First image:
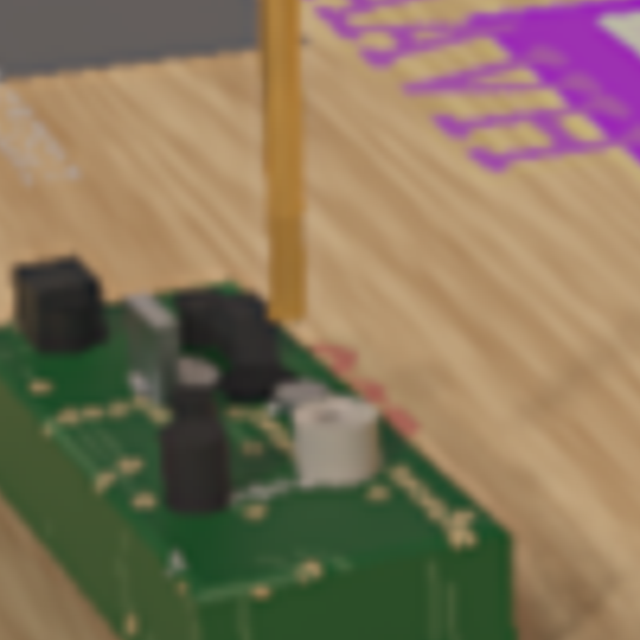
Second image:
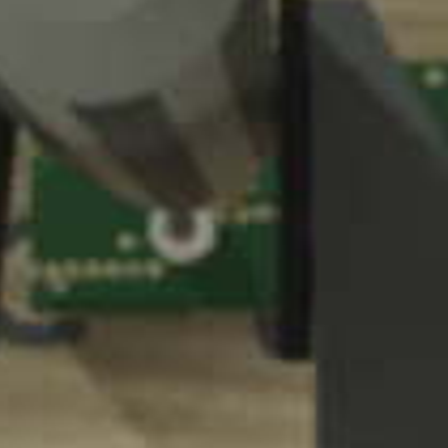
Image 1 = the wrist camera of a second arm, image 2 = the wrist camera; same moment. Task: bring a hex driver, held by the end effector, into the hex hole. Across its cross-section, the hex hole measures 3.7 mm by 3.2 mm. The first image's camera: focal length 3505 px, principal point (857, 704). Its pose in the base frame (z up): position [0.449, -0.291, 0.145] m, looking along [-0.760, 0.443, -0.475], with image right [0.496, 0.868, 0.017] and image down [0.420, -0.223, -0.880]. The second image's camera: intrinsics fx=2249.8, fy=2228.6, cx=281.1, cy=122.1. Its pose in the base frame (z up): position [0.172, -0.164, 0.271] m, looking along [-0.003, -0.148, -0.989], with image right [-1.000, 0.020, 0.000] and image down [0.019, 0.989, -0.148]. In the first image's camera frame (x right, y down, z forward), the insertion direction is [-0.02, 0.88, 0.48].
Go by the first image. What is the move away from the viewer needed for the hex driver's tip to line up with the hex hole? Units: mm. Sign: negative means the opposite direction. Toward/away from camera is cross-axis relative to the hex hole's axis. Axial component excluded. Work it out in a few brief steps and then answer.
Tip at (288, 317), hex hole at (335, 413)
Gap along the axis ≈ 7.4 mm
Pushed straight in, it lands at (293, 395)
Its miss has a component of 20.4 px away from the viewer
Scale that way ≈ 4.53 px/mm
Offset = 20.4 / 4.53 = 4.5 mm
So: -4.5
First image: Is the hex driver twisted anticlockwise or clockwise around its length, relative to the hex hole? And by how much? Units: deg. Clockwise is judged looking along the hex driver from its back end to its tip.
Hard to tell from this view: somewhere between 18 deg clockwise and 15 deg anticlockwise. A closer look or another angle would help.
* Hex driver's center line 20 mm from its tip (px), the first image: (282, 98)
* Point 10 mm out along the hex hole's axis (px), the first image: (329, 307)
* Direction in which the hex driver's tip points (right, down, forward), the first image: [-0.05, 0.88, 0.48]
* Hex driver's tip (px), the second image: (228, 204)
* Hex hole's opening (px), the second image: (181, 227)
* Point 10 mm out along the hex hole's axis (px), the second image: (177, 218)
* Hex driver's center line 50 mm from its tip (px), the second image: (202, 154)
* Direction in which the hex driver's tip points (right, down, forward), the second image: [0.02, 0.12, 0.99]
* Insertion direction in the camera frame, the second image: [0.00, 0.15, 0.99]
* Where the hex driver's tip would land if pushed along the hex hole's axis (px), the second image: (229, 211)
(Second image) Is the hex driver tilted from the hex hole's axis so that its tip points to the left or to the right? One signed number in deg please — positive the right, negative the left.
1
